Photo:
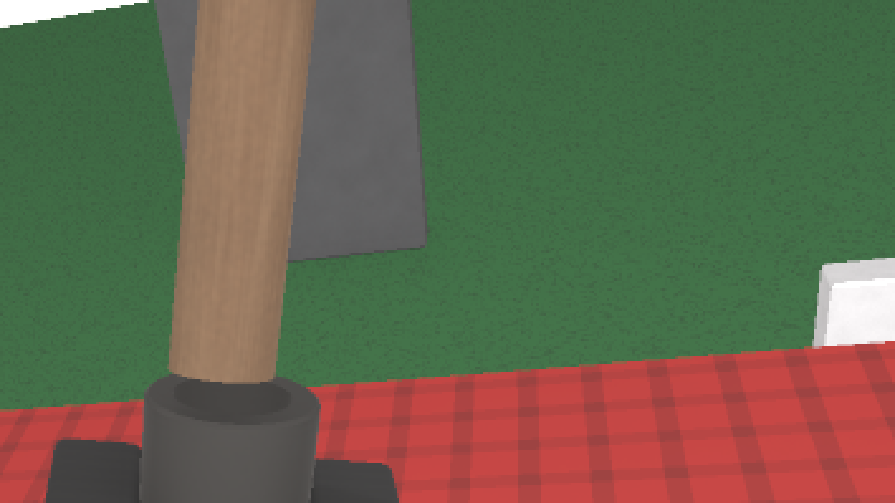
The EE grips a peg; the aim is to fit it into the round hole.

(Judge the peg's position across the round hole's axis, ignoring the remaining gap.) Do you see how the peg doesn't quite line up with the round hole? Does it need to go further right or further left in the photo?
It needs to go further right.
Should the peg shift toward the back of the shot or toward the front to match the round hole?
Toward the back
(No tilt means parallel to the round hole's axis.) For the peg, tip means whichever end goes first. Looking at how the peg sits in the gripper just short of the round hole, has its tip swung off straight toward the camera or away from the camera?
Its tip has swung 8° toward the camera.
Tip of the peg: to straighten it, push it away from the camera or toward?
Away
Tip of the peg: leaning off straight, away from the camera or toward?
Toward
